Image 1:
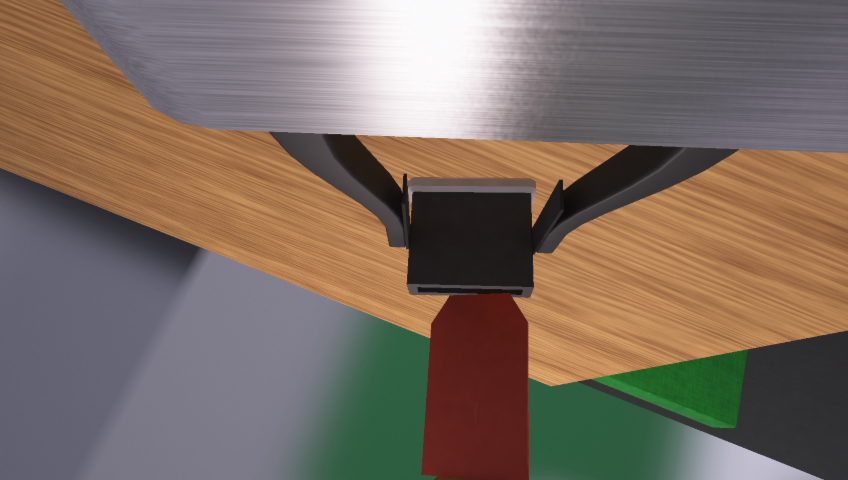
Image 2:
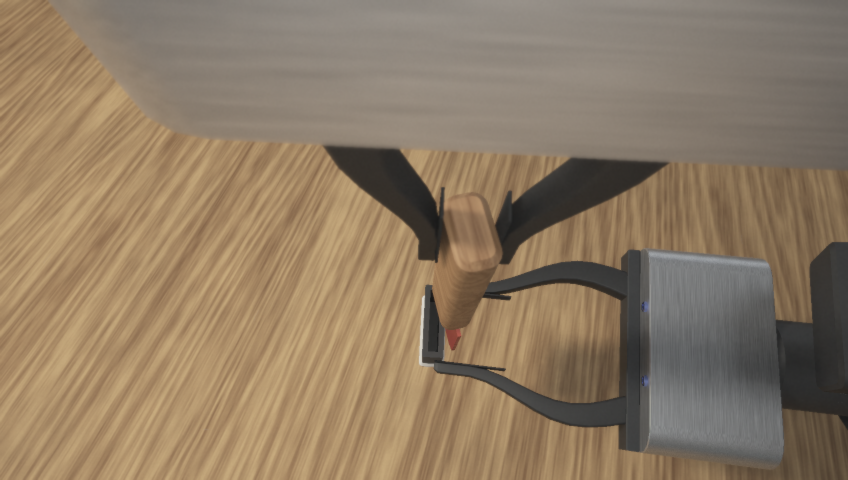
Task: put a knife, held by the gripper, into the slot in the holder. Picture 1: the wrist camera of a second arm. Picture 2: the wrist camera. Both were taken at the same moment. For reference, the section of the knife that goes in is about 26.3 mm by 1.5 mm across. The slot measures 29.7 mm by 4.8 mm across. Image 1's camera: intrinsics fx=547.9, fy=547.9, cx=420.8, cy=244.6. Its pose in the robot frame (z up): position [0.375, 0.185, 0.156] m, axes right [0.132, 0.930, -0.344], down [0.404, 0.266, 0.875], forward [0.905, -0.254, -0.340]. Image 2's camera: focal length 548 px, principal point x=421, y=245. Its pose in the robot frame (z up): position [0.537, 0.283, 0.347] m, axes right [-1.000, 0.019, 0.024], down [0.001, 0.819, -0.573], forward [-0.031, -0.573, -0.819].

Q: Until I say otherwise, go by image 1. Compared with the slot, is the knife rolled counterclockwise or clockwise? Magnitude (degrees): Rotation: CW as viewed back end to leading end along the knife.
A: counterclockwise, 16.2°

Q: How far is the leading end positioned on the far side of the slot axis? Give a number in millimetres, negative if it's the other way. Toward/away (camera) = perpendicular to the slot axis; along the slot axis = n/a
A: -5.2

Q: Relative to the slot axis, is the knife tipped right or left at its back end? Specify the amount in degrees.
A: left, 1.2°

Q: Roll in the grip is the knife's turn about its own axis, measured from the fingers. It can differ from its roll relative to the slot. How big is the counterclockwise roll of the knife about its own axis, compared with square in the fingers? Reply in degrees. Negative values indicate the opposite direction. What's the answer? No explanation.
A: 16.2
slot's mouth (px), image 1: x=469, y=291
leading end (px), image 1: x=479, y=294
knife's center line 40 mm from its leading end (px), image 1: x=474, y=450
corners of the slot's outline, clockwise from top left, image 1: x=416, y=287, x=523, y=289, x=521, y=294, x=418, y=292
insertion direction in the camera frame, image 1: [0.05, -0.93, 0.37]
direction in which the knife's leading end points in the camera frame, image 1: [0.07, -0.92, 0.38]
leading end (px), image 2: x=445, y=325
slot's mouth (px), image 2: x=434, y=320
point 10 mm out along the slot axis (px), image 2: x=434, y=316
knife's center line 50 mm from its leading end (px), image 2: x=451, y=301
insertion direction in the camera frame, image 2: [0.00, 0.31, 0.95]
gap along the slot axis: 2.6 mm
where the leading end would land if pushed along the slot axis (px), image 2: x=444, y=326
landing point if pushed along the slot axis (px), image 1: x=479, y=285
